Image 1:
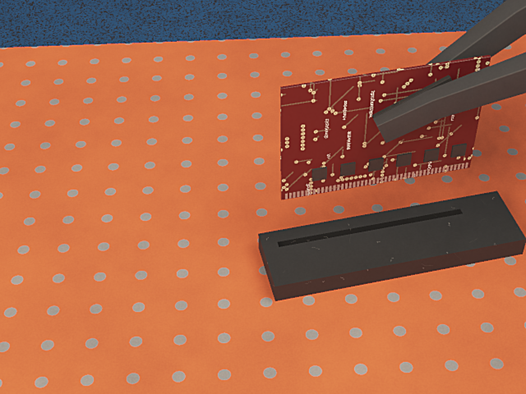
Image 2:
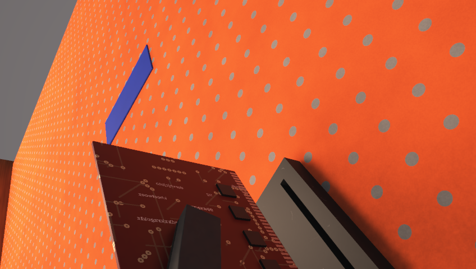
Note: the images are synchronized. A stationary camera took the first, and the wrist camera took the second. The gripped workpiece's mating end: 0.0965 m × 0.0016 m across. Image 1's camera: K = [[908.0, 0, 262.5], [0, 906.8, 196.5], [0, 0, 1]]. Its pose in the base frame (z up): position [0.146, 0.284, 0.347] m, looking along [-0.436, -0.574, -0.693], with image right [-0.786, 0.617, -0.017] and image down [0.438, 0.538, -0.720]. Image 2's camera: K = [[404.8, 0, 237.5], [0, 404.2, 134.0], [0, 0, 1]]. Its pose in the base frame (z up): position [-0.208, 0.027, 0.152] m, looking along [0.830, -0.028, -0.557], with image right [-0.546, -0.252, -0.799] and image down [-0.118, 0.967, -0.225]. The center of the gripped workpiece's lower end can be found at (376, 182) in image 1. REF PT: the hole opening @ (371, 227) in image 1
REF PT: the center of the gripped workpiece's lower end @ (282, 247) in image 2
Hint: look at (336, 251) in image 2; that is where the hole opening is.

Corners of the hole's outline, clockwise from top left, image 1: (278, 241), (459, 209), (461, 213), (280, 246)
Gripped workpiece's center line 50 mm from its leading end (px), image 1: (384, 101)
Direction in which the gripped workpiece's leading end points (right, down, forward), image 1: [0.02, 0.72, 0.69]
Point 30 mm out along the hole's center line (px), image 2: (284, 246)
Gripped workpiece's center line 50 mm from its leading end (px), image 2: (164, 236)
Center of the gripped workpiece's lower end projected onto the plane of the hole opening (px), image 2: (337, 252)
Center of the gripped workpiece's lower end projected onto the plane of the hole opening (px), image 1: (372, 227)
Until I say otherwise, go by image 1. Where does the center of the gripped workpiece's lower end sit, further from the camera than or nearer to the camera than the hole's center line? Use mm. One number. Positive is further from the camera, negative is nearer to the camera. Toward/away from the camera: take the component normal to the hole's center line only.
0.3
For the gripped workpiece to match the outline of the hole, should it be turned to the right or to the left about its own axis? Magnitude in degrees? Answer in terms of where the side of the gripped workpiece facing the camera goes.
0.0 degrees
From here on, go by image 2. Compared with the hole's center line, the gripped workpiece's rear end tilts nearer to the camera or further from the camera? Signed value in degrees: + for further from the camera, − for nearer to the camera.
-0.1
